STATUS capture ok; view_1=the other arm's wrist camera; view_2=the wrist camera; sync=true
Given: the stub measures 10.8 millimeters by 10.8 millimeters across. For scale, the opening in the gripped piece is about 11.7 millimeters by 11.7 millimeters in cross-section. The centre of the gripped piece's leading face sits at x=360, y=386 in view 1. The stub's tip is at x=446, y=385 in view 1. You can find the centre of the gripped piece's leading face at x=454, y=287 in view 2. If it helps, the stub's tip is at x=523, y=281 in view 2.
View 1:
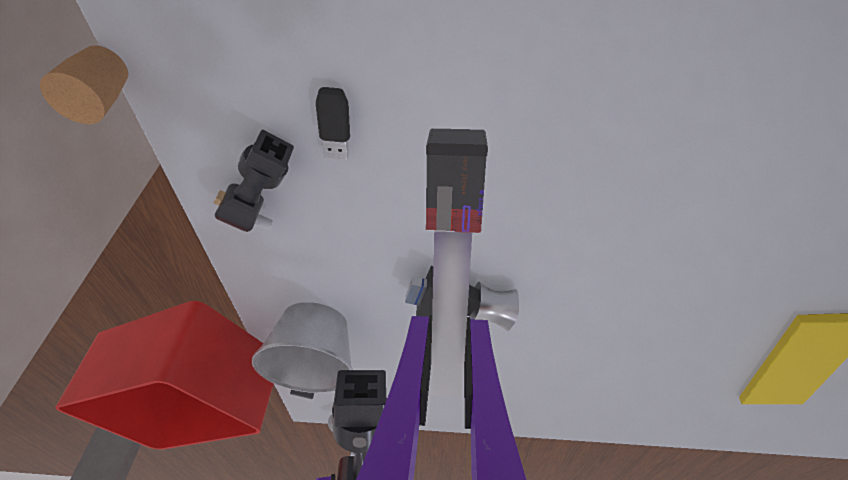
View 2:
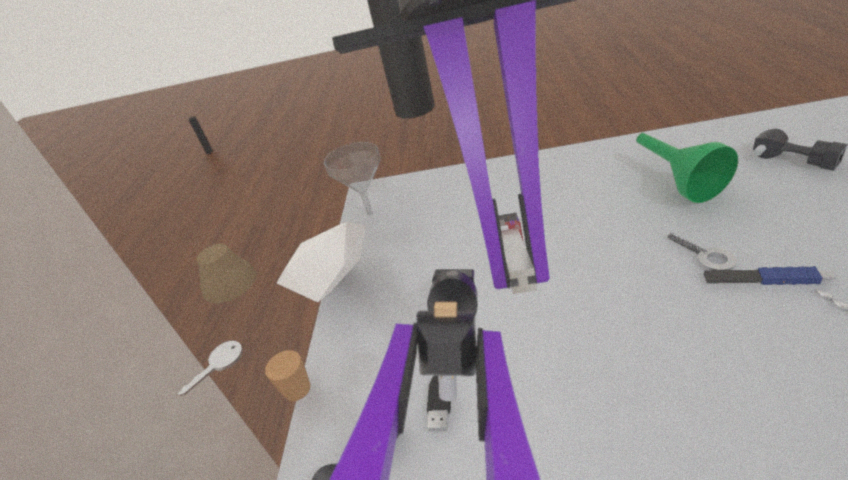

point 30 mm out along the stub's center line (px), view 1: x=444, y=444
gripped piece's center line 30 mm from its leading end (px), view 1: x=361, y=447
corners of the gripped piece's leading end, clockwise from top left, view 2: x=434, y=268, x=474, y=268, x=475, y=306, x=435, y=306
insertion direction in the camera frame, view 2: [0.08, -0.29, 0.95]
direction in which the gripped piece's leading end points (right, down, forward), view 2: [0.12, -0.26, 0.96]
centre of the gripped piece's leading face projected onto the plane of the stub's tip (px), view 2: x=454, y=287
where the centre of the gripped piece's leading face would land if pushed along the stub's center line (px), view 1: x=360, y=384

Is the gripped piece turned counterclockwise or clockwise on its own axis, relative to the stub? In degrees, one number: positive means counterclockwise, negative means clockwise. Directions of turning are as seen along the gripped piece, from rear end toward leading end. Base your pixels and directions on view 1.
-8

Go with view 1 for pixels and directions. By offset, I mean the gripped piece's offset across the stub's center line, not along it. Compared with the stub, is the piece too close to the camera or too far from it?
Too far

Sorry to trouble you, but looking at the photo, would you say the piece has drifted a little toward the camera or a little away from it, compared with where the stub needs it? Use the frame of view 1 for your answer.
away

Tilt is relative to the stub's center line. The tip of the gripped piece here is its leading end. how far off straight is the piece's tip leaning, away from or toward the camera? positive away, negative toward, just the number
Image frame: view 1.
+2°

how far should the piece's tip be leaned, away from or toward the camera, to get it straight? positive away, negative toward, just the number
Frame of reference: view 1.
-2°

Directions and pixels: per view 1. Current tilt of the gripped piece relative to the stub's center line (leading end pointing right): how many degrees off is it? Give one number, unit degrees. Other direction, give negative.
+2

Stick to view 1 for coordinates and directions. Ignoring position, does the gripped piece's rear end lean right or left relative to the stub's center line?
left

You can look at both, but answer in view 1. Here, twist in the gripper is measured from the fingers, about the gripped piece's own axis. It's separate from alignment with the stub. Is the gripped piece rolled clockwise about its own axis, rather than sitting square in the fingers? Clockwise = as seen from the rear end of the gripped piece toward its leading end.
no

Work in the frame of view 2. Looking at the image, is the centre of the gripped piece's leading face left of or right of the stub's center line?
left

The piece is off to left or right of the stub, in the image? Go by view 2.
Left
